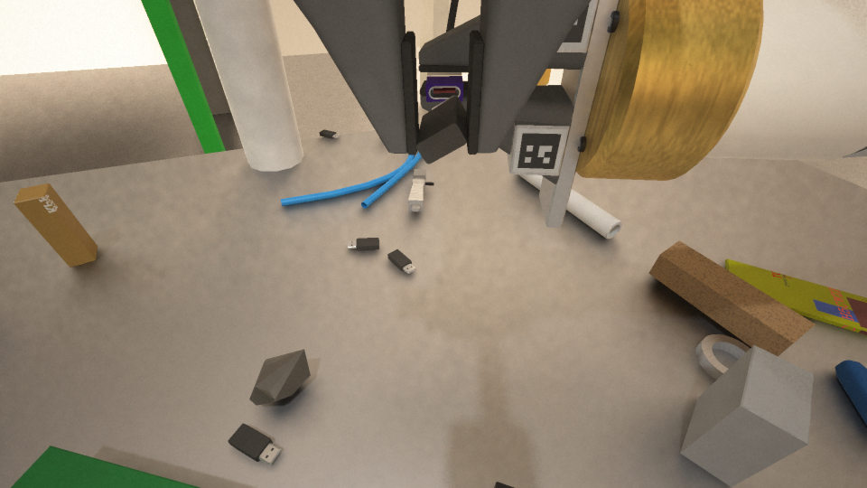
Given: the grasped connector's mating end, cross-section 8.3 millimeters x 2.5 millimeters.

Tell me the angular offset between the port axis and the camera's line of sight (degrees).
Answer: 15.9°
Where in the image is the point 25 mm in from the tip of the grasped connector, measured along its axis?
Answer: (441, 143)
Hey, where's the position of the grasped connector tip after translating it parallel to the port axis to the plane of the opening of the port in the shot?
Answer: (444, 92)
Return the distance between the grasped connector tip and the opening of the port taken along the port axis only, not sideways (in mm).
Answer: 12.0 mm
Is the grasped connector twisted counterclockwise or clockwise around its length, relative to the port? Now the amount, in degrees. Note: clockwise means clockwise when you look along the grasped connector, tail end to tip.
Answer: counterclockwise, 31.2°
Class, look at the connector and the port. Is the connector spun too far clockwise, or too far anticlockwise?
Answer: anticlockwise
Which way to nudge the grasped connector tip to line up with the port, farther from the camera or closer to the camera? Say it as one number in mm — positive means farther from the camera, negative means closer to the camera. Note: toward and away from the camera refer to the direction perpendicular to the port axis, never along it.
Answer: 0.1
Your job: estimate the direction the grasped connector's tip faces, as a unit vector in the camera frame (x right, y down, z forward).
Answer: [0.06, -0.63, 0.77]
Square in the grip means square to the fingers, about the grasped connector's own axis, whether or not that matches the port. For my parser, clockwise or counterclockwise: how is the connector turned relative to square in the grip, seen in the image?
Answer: counterclockwise
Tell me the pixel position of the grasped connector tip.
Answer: (445, 105)
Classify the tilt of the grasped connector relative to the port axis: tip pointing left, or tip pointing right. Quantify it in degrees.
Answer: right, 2.2°
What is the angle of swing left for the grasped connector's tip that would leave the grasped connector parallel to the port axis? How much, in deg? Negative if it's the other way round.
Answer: 2.2
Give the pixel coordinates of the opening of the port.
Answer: (444, 92)
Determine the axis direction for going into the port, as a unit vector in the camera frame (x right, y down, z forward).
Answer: [0.02, -0.63, 0.77]
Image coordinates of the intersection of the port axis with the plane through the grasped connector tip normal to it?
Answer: (444, 106)
